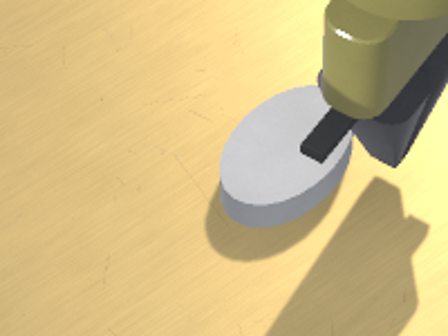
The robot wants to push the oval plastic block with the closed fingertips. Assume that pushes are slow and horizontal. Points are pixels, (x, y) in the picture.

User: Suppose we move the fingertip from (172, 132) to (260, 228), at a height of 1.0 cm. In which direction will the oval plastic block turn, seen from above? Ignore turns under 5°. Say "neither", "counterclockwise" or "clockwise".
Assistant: counterclockwise
